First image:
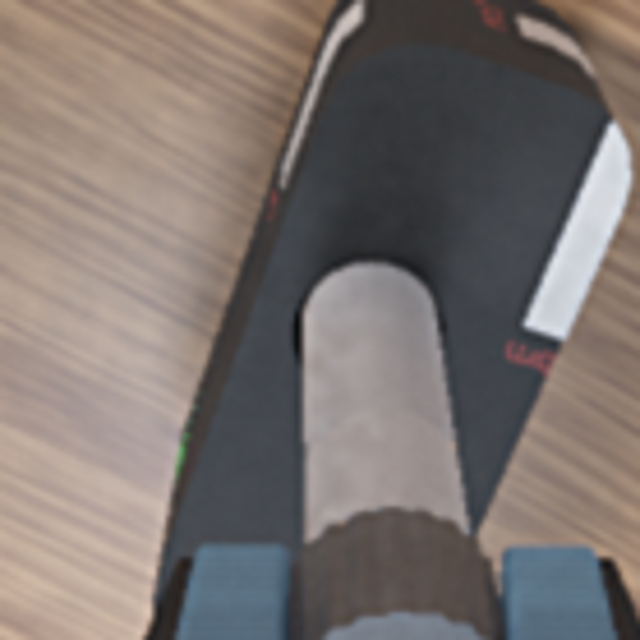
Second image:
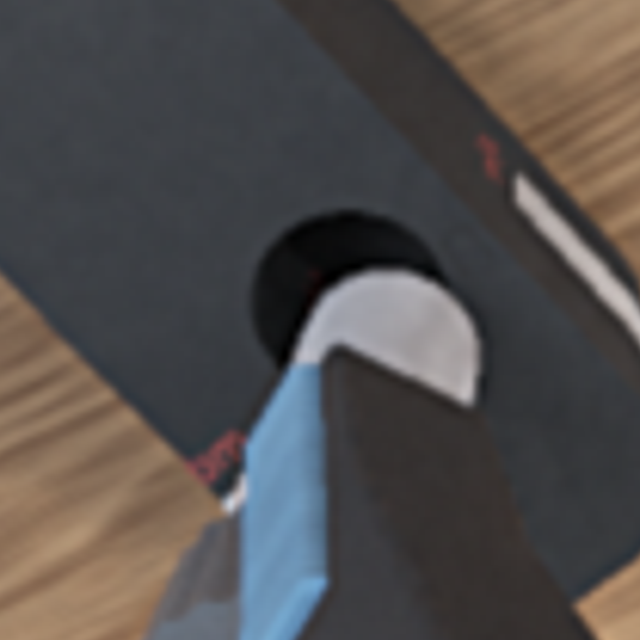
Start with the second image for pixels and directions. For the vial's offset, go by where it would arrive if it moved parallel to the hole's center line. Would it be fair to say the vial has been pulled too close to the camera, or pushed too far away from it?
pushed
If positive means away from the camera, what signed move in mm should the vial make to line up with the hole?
-2.0 mm
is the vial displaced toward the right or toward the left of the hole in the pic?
toward the right
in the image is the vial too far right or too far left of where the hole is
too far right
